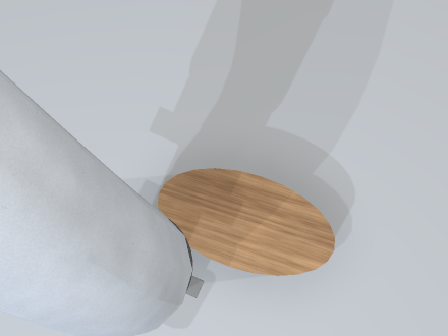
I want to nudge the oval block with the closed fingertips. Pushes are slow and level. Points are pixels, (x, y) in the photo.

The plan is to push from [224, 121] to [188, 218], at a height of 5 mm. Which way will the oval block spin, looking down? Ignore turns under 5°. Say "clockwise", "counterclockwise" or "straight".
counterclockwise
